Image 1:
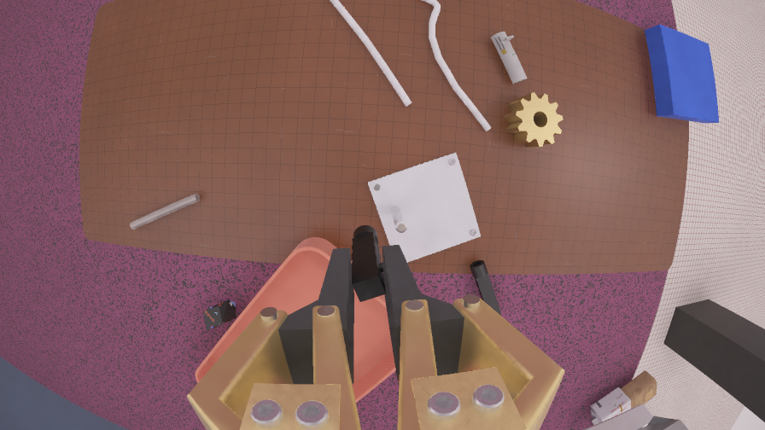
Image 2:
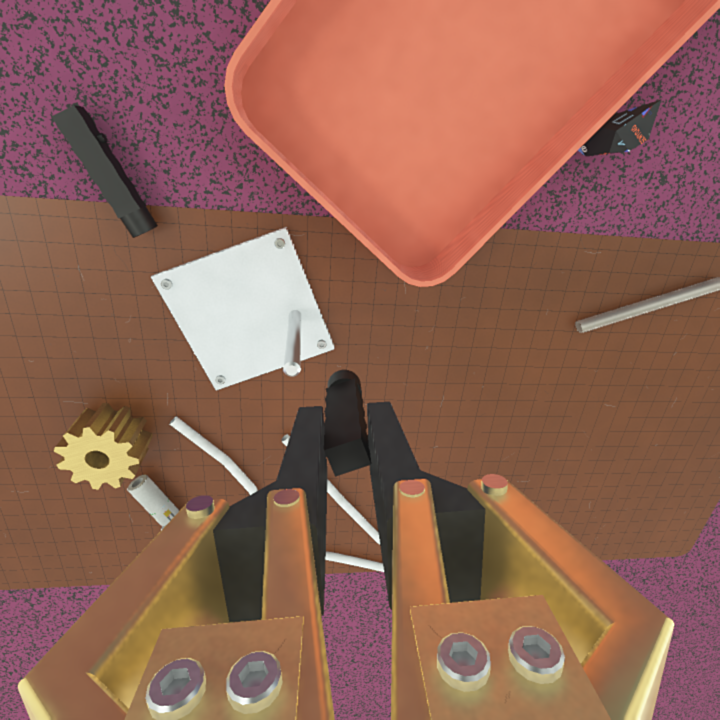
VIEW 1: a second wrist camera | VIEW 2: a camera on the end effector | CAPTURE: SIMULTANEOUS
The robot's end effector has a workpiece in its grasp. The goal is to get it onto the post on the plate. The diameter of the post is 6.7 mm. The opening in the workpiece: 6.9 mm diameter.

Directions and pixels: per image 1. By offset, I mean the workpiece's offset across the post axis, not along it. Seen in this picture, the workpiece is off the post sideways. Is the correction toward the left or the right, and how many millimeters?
Toward the right, 20 mm
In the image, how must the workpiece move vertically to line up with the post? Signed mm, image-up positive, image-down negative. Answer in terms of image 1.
+1 mm
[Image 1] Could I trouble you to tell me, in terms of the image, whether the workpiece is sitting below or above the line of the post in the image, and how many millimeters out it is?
Below, 1 mm
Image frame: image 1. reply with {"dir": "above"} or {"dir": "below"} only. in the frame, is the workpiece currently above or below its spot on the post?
{"dir": "below"}
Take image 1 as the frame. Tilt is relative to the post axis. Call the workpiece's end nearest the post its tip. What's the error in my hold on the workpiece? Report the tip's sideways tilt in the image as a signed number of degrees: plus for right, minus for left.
-3°
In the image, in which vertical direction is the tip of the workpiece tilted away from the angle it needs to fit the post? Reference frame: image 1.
Up
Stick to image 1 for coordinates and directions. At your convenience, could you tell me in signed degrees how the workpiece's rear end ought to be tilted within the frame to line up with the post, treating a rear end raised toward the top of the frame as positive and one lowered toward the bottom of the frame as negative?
+8°
